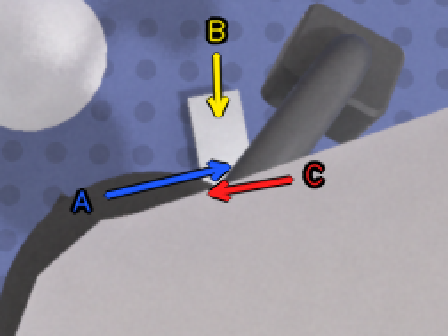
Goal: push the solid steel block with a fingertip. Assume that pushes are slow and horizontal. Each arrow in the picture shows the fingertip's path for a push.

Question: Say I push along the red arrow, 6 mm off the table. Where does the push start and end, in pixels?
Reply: From (289, 179) to (212, 193)

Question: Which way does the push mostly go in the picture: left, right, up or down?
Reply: left

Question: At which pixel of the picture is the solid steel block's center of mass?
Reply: (220, 143)

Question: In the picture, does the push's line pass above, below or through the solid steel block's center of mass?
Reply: Below it

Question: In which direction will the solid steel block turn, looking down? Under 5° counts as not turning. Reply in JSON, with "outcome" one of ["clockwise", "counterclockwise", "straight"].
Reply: {"outcome": "clockwise"}
